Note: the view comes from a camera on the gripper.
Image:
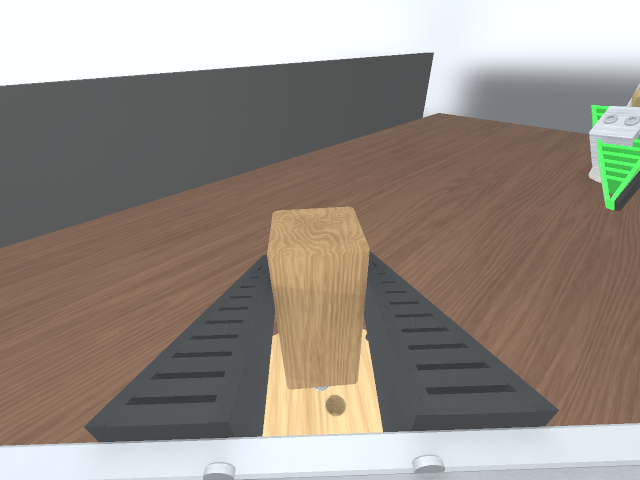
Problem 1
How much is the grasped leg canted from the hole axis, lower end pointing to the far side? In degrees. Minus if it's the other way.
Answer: -2

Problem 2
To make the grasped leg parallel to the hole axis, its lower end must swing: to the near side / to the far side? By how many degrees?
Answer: Far side, 2 deg
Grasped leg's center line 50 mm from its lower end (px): [318, 315]

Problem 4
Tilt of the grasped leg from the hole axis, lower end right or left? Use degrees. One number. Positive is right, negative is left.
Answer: 0
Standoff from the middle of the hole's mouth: 24 mm
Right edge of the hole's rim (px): [345, 404]
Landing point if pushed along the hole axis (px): [321, 404]
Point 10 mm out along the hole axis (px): [335, 395]
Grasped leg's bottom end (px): [320, 382]
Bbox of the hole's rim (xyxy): [326, 394, 345, 415]
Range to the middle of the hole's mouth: 18.5 cm
